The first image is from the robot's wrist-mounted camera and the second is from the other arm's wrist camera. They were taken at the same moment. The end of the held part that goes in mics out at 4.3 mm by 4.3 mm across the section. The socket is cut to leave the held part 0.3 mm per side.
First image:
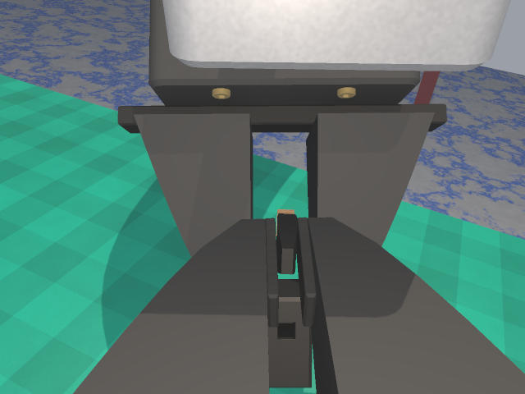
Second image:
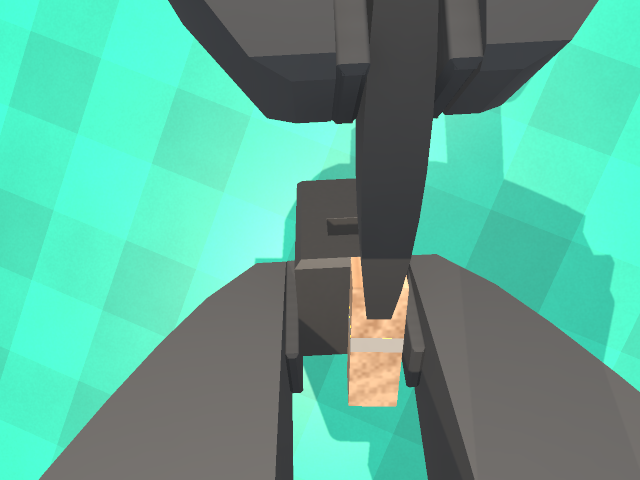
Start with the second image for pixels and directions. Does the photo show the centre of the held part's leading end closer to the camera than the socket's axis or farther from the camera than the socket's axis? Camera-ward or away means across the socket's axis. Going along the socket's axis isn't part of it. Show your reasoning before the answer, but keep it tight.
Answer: The second image: tip at (370, 389), socket at (344, 226)
The first image: tip at (285, 217), socket at (286, 330)
Let g be the gap along the axis, d the offset away from the second image's camera, and s the offset to the right in the second image
s ≈ 2.8 mm
In the second image it looks -15.1 mm out along the axis: 0.87 g + 0.49 d - 0.01 s = -15.1
In the first image it looks -28.0 mm out along the axis: 0.42 g + 0.89 d - 0.17 s = -28.0
Solving: g = 0.1 mm, d = -31.0 mm
Answer: closer
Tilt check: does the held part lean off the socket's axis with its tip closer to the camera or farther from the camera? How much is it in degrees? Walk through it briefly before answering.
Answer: If it were straight, the held part would be seen about 43° from end-on
It's seen about 43° from end-on
Its back end leans 43 - 43 = 0°
Answer: 0°
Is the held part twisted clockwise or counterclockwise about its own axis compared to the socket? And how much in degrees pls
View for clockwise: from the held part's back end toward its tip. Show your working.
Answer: Across its tip, its midline runs from (347, 388) to (393, 389)
Matched to the socket, that would run from (347, 389) to (393, 388)
So it's rolled about 2° clockwise
Answer: 2° clockwise
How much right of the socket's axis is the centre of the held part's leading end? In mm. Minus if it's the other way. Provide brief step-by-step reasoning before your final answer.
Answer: Tip at (370, 389), socket at (344, 226)
Gap along the axis ≈ 0.4 mm
Pushed straight in, it lands at (370, 392)
Its miss has a component of 23.4 px right
Scale that way ≈ 8.5 px/mm
Offset = 23.4 / 8.5 = 2.8 mm
Answer: 2.8
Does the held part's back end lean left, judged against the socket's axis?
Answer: no
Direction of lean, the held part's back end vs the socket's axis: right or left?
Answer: right
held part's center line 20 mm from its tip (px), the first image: (286, 234)
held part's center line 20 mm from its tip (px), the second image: (384, 192)
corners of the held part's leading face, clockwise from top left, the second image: (346, 371), (391, 372), (396, 407), (348, 407)
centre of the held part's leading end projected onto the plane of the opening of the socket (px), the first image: (285, 217)
